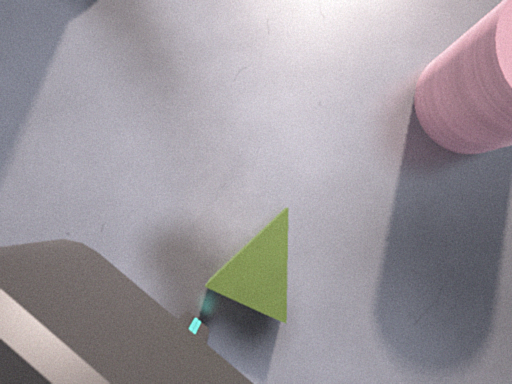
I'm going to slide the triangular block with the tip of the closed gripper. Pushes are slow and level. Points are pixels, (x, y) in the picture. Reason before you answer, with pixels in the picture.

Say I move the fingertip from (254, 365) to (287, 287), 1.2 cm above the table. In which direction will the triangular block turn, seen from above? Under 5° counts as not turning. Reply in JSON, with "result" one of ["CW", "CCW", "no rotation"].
Center of mass: (259, 268)
Looking along the push, its line passes 1.9 cm right of the center of mass.
Pushing on the right turns it counterclockwise.
Answer: {"result": "CCW"}
